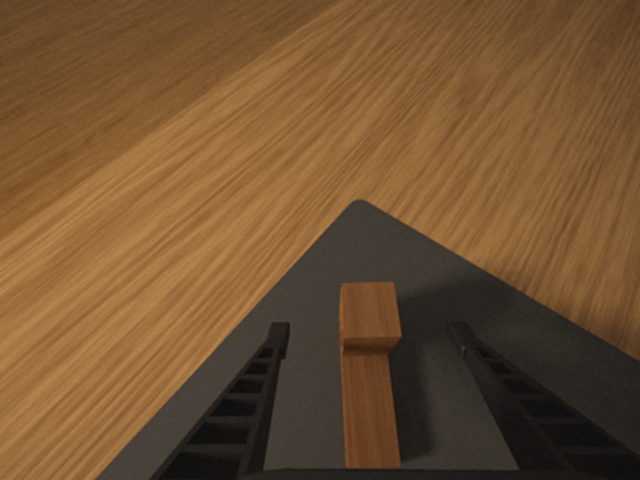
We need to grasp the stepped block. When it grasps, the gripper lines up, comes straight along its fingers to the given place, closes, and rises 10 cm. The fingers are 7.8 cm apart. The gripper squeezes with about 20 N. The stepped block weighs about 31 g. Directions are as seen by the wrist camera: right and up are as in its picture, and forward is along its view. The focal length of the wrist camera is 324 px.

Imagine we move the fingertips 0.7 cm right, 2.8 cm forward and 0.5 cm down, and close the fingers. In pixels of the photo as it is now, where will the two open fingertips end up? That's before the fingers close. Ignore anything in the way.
[306, 323] and [439, 322]

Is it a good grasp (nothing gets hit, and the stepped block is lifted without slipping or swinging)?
Yes.
